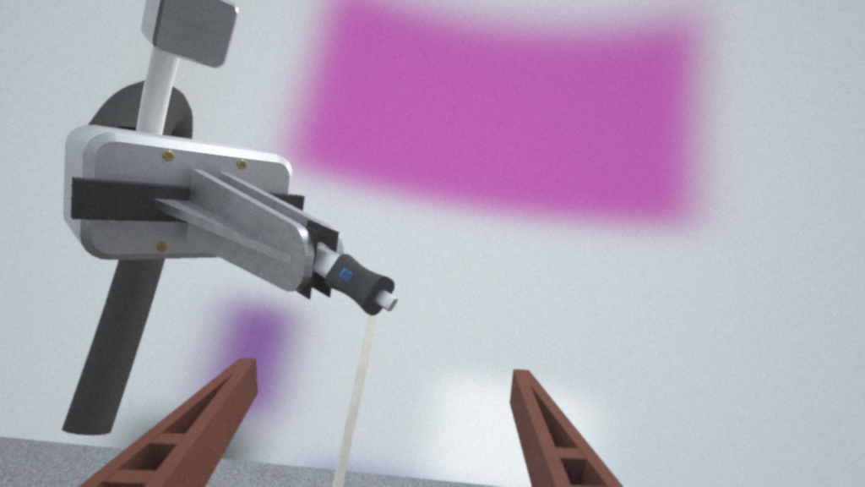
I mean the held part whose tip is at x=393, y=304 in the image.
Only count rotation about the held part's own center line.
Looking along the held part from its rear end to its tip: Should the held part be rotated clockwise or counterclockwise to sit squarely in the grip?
clockwise
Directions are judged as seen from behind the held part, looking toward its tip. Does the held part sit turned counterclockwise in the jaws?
yes
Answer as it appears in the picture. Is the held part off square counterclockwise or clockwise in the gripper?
clockwise
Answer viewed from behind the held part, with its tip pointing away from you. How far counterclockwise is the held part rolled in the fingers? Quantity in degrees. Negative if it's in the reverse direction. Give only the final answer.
29
